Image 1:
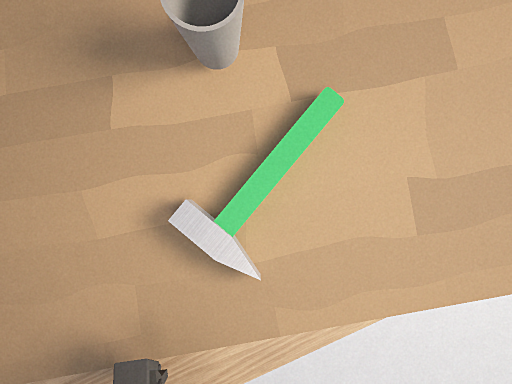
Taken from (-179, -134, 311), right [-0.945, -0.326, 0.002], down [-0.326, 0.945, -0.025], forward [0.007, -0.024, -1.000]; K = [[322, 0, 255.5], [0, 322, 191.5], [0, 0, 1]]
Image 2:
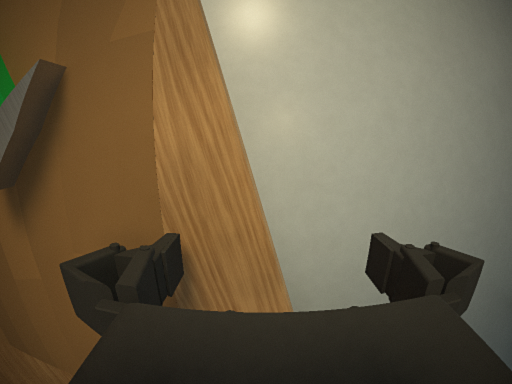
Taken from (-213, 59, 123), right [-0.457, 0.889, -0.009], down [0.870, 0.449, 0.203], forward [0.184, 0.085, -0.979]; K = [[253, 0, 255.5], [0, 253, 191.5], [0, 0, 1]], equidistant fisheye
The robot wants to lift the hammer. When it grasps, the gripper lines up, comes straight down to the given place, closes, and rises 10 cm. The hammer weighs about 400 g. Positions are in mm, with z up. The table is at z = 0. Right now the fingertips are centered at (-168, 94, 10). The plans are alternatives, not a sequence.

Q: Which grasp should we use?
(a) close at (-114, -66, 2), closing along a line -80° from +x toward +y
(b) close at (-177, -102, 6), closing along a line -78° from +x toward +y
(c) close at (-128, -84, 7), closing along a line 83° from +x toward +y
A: (c)
